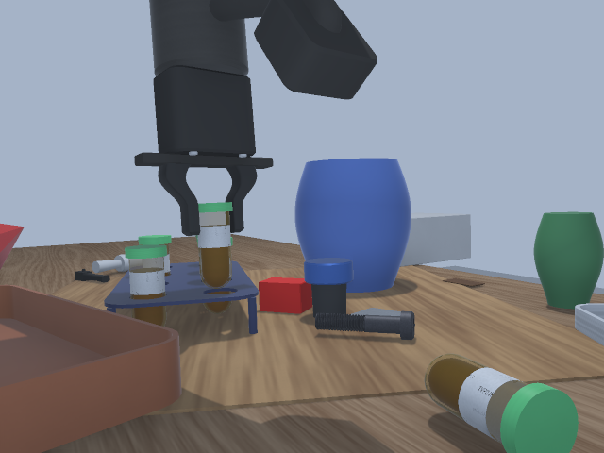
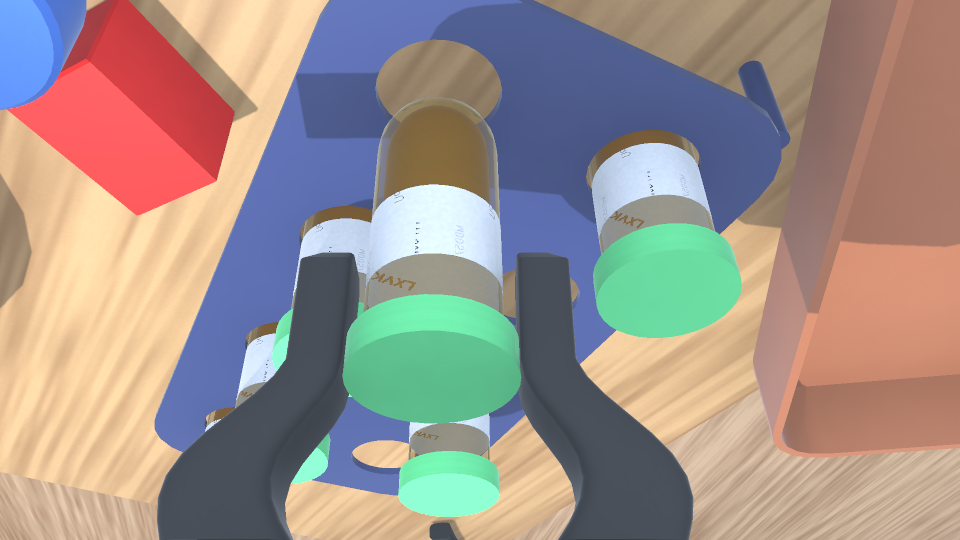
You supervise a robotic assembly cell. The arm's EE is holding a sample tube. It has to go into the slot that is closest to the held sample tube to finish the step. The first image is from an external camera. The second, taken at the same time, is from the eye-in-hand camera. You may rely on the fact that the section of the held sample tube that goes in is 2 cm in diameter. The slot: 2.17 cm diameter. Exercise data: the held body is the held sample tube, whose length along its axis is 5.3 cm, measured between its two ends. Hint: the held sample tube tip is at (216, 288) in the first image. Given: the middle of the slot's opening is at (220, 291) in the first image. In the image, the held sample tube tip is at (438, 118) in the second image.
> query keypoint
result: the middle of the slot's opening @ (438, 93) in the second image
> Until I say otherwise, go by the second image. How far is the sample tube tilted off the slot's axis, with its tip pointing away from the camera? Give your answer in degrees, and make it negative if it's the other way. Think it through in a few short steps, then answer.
If it were straight, the sample tube would be seen about 40° from end-on
It's seen about 41° from end-on
Its tail end leans 41 - 40 = 1° further from the camera, so its tip points nearer to the camera
=> -1
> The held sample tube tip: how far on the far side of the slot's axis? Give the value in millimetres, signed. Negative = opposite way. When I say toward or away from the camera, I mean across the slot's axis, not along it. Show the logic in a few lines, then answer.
The second image: tip at (438, 118), slot at (438, 93)
The first image: tip at (216, 288), slot at (220, 291)
Let g be the gap along the axis, d the offset away from the second image's camera, and s the offset to the right in the second image
s ≈ 0.1 mm
In the second image it looks 4.3 mm out along the axis: 0.62 g + 0.79 d = 4.3
In the first image it looks 2.0 mm out along the axis: 0.98 g + 0.16 d - 0.08 s = 2.0
Solving: g = 1.3 mm, d = 4.4 mm
=> 4.4
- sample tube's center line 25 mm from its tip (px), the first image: (214, 248)
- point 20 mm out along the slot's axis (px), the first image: (219, 259)
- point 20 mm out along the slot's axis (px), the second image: (436, 174)
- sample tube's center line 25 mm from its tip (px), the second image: (436, 224)
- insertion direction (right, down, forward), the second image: [-0.01, -0.77, 0.64]
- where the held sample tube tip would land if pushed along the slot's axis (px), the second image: (438, 113)
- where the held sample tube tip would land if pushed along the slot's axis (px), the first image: (217, 290)
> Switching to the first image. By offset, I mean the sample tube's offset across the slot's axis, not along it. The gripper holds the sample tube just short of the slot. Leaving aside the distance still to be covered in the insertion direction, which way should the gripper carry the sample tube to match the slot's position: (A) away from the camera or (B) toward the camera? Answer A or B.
B
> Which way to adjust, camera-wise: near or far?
Near.
